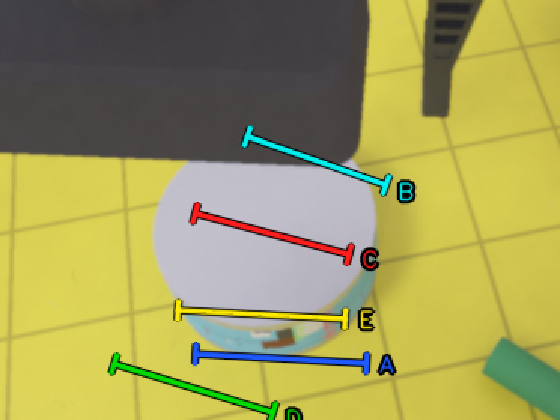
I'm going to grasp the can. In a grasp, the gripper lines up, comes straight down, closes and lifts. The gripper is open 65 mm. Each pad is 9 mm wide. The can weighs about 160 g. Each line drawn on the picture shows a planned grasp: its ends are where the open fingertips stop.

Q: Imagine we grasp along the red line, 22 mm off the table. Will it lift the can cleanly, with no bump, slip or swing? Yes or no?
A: No
